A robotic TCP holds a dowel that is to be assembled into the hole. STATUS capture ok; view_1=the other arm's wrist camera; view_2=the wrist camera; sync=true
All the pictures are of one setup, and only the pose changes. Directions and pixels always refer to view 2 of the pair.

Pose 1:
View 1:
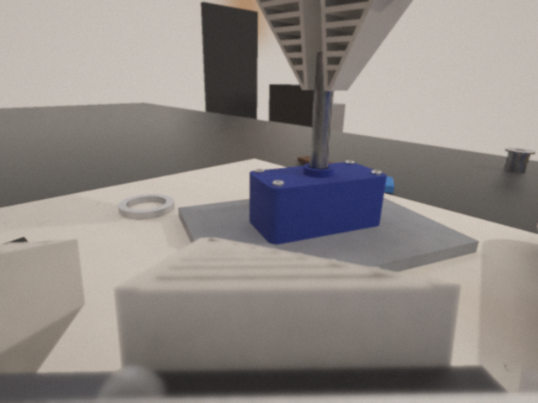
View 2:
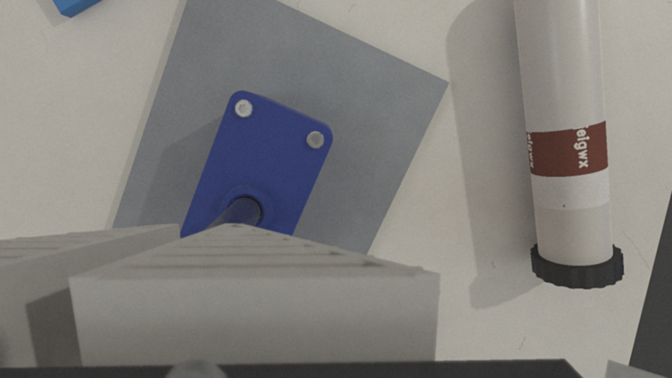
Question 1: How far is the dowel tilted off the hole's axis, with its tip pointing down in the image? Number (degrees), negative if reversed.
0
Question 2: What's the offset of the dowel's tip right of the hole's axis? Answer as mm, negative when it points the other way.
0.0
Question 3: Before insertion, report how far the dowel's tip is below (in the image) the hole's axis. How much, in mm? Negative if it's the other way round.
0.0
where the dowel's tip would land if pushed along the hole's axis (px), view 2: x=245, y=212

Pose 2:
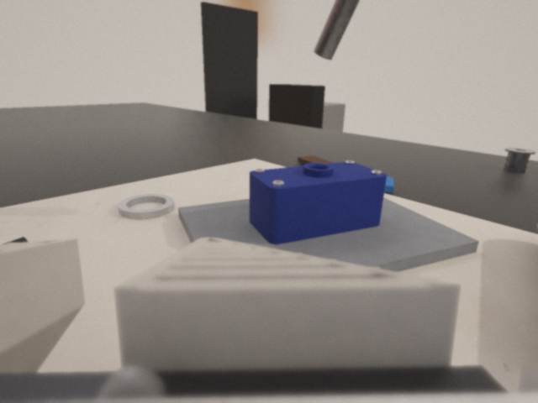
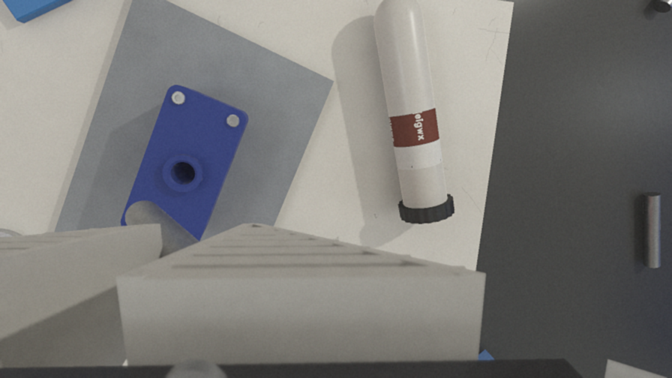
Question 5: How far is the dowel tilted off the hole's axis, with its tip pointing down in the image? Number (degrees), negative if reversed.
-1
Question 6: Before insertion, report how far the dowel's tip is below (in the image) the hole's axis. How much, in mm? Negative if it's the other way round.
3.5
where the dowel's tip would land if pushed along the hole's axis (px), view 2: x=183, y=181
